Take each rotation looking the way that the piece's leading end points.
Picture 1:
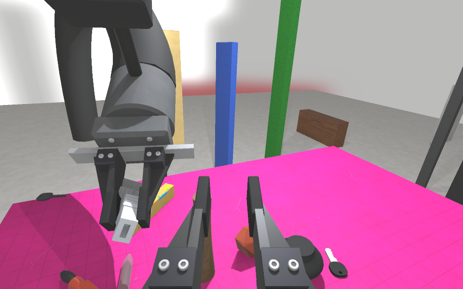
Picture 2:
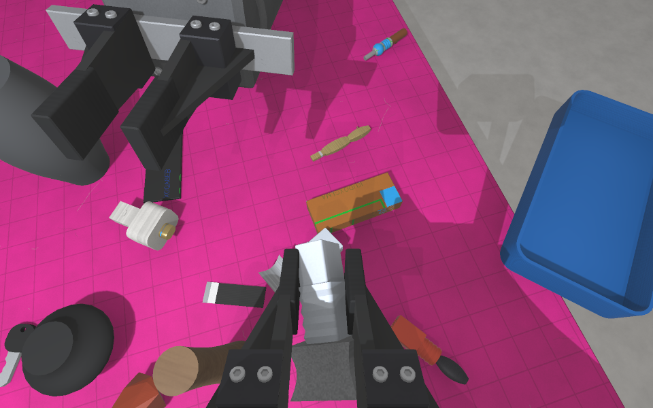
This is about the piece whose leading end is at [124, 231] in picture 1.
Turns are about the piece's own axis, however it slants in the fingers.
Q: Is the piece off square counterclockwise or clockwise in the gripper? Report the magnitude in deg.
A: Counterclockwise, 25°
